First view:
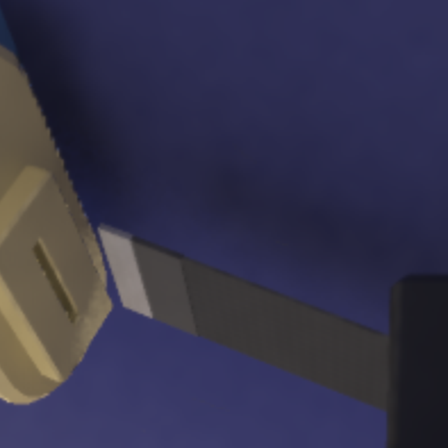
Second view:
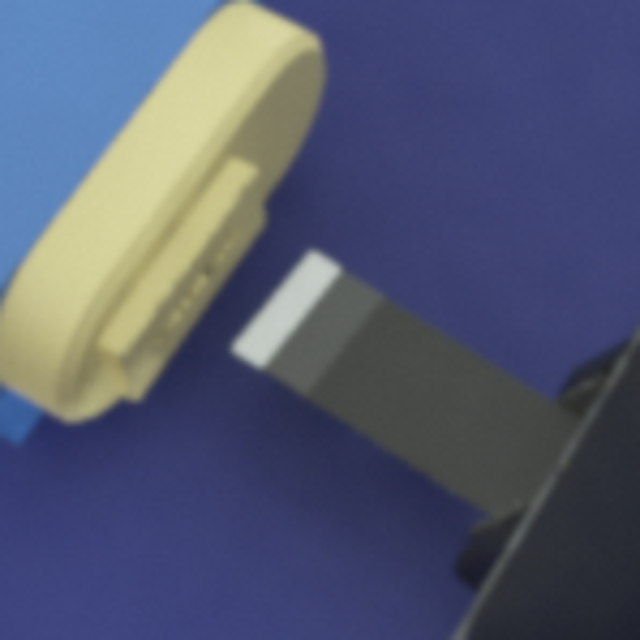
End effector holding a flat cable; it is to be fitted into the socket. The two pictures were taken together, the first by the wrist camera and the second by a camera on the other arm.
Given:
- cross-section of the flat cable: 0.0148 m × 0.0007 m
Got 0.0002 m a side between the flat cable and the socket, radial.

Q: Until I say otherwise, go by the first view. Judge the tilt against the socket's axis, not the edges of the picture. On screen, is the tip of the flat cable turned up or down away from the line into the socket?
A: up

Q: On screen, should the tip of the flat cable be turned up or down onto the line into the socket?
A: down

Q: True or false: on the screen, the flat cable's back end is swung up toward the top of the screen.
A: False

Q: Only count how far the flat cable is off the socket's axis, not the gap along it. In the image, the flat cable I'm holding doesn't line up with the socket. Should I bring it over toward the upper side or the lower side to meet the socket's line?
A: lower

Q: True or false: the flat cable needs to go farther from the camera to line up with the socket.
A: True

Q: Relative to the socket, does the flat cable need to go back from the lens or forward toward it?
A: Back from the lens, 2.1 mm.

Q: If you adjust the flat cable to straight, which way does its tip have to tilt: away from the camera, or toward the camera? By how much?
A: Away from the camera, 4 degrees

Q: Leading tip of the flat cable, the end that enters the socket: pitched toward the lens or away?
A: Toward the lens
